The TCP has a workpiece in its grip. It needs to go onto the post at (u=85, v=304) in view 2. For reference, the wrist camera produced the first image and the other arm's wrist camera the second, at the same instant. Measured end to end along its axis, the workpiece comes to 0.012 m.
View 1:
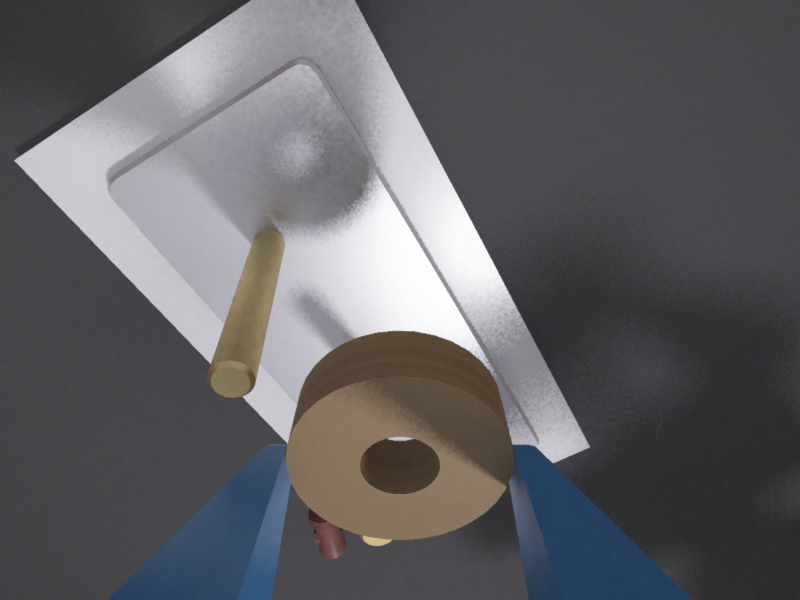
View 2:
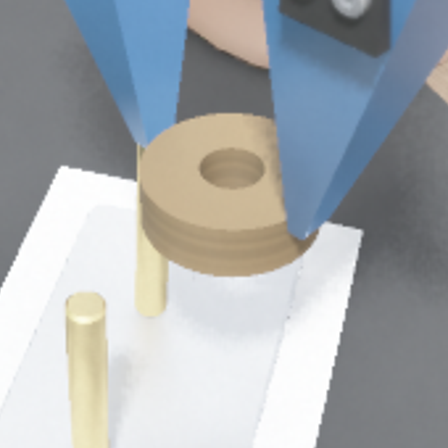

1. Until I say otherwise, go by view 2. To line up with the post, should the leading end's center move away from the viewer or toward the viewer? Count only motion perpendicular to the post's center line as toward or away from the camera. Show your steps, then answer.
View 2: leading end at (231, 215), post at (85, 304)
View 1: leading end at (399, 414), post at (378, 536)
Let g be the gap along the axis, d the offset away from view 2's camera, and s the offset to the right in view 2
s ≈ 26.6 mm
In view 2 it looks 16.1 mm out along the axis: 0.65 g + 0.75 d - 0.07 s = 16.1
In view 1 it looks -18.9 mm out along the axis: 0.81 g - 0.44 d - 0.39 s = -18.9
Solving: g = 1.7 mm, d = 22.5 mm
Final answer: toward

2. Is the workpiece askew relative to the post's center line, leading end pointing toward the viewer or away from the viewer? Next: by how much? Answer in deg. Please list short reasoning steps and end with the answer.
Leading end at (231, 215)
10 mm back along its center line: (232, 175)
If it were straight, that would be at (235, 178)
The difference has a component of 2.5 px away from the viewer
At about 3.63 px/mm, that's 2.5 / 3.63 = 0.7 mm
Its tail end leans asin(0.7 / 10) = 4° that way, so its leading end points toward the viewer
Final answer: 4° toward
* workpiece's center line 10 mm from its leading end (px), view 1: (399, 457)
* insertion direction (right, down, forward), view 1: [-0.09, -0.51, 0.86]
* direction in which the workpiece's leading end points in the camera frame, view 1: [0.00, -0.50, 0.87]
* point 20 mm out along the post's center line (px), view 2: (83, 226)
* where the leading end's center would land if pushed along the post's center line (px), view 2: (230, 221)
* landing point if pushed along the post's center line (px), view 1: (399, 407)

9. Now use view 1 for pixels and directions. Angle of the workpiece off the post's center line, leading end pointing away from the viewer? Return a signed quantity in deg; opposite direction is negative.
1

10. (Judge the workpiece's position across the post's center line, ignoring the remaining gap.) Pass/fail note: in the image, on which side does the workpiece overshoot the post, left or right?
Right

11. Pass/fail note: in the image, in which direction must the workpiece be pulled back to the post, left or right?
Left

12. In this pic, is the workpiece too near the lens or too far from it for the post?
Too near
